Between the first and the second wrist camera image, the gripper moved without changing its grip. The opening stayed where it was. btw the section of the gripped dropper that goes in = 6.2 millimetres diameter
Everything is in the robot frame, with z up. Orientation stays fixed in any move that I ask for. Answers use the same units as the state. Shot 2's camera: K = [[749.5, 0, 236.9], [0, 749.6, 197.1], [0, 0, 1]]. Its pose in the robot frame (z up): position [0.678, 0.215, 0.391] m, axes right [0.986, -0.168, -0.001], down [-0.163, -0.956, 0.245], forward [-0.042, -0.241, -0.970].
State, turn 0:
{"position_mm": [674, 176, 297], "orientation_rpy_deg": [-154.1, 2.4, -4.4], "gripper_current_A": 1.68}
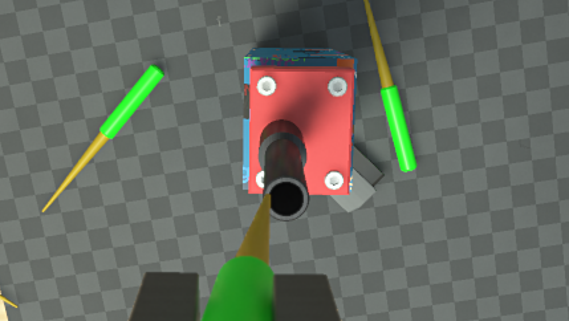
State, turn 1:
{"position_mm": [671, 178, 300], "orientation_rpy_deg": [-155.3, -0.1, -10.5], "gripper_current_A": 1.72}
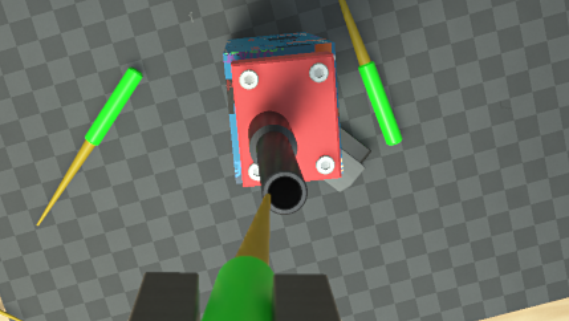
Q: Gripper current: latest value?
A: 1.72 A
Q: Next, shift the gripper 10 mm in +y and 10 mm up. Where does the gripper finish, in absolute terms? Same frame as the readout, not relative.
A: [671, 188, 310]
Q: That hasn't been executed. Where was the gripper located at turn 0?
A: [674, 176, 297]
